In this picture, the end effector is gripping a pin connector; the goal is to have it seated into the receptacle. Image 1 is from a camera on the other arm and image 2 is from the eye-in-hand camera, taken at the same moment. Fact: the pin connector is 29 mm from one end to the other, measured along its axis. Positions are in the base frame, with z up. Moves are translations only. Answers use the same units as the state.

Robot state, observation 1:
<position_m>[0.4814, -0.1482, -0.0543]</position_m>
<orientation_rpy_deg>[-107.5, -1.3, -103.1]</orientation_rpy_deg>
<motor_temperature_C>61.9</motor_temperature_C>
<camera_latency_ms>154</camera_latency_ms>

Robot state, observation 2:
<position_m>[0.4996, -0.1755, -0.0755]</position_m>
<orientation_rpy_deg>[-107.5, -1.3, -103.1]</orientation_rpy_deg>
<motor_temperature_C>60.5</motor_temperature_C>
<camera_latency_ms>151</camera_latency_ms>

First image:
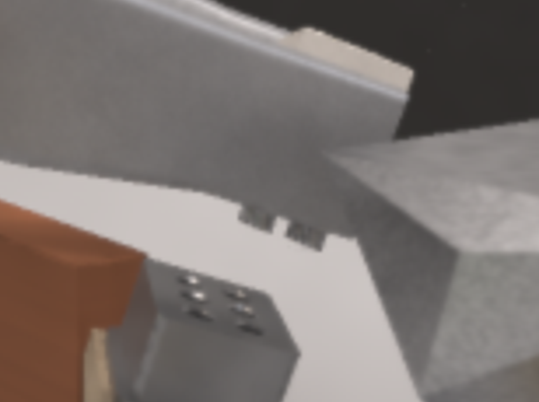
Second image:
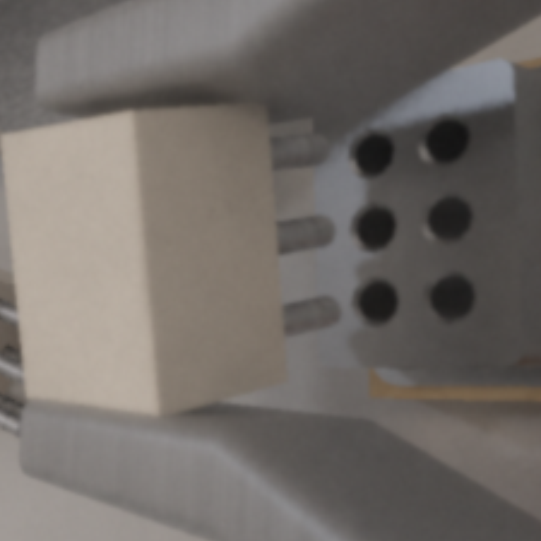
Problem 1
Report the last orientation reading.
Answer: [-107.5, -1.3, -103.1]

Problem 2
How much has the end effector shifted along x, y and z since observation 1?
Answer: [0.0182, -0.0273, -0.0212]
